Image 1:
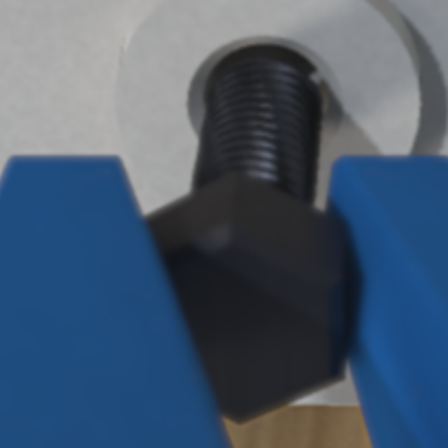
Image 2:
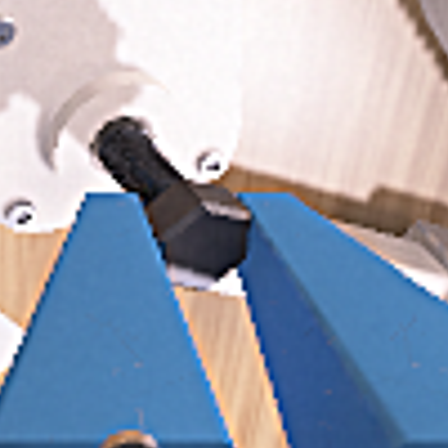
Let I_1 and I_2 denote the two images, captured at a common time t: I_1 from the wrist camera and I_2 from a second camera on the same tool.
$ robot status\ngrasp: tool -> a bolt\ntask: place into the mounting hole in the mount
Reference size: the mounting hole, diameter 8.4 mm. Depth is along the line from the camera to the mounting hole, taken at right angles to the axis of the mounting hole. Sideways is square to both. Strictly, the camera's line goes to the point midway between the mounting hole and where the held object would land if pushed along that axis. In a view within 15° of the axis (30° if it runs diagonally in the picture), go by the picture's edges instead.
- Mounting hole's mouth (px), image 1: [264, 105]
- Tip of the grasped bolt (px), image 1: [264, 105]
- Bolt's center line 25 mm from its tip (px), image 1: [237, 310]
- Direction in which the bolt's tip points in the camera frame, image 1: [0.26, -0.49, 0.83]
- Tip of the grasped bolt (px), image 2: [123, 147]
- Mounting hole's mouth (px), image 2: [122, 145]
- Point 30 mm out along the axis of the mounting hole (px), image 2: [211, 270]
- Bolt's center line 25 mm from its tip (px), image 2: [198, 240]
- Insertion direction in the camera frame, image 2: [-0.25, -0.54, 0.80]
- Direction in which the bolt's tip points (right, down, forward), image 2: [-0.26, -0.50, 0.83]
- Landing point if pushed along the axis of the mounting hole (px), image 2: [122, 146]
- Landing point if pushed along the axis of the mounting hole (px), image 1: [264, 103]
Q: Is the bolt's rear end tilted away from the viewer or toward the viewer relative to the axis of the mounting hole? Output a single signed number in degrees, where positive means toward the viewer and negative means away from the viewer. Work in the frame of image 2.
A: 1.9
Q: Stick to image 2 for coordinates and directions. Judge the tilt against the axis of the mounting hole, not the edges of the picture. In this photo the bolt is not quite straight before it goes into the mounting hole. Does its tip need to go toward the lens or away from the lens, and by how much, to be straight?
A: Toward the lens, 1.9°
